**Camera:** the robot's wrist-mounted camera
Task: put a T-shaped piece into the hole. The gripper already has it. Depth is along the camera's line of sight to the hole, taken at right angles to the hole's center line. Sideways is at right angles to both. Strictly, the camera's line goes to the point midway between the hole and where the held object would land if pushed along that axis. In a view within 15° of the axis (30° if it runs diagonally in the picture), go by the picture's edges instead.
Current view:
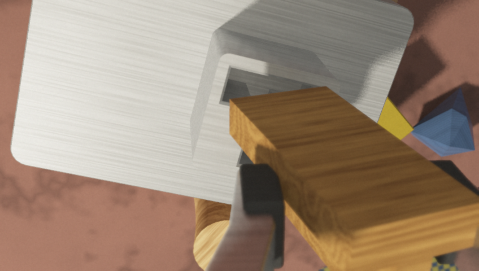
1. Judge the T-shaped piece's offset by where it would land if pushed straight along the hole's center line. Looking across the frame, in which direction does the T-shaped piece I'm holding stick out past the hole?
To the right.
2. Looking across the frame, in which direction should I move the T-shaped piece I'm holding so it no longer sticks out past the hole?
To the left.
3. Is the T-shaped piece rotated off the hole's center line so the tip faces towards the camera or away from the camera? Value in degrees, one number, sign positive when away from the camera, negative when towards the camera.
-9
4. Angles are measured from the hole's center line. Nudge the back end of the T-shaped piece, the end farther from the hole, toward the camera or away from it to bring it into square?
Toward the camera
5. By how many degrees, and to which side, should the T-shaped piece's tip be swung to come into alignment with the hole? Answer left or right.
13 degrees, right
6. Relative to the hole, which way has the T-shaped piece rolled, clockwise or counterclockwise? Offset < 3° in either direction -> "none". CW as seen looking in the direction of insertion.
Counterclockwise
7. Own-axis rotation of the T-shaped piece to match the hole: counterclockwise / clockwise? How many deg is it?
Clockwise, 15°
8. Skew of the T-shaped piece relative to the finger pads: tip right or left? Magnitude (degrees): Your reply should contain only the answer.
Left, 19°
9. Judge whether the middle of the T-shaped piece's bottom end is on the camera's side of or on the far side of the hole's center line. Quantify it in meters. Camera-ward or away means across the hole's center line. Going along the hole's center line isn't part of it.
Far side, 0.0008 m
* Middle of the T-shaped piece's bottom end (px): x=277, y=139
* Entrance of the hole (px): x=265, y=124
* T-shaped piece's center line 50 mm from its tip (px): x=401, y=267
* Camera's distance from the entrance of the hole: 14.9 cm
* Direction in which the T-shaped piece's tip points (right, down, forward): [-0.36, -0.41, 0.84]
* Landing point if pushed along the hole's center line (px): x=271, y=125
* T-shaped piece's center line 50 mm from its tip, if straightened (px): x=328, y=262
